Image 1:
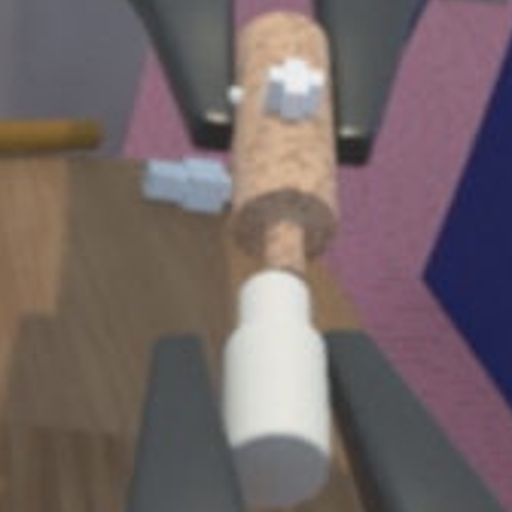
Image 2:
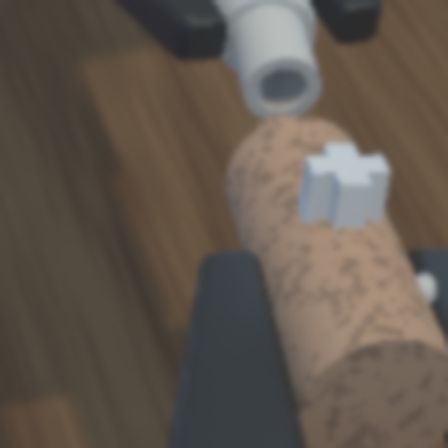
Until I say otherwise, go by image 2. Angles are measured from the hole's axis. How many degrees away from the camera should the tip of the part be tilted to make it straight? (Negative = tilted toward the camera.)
-8°
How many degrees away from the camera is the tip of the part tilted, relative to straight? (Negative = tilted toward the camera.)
8°
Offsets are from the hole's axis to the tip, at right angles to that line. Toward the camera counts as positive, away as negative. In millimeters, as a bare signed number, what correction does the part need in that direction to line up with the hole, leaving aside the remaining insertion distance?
0.7
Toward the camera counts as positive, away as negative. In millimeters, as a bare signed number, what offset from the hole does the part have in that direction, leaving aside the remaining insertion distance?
-0.7
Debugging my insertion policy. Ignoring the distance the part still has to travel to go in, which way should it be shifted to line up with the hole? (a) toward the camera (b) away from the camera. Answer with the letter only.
a
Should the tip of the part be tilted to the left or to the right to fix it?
The tip should be tilted to the right.
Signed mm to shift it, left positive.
-1.9 mm
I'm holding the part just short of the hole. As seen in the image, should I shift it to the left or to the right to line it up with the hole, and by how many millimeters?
To the right, 1.9 mm
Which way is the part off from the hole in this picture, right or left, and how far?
Left, 1.9 mm
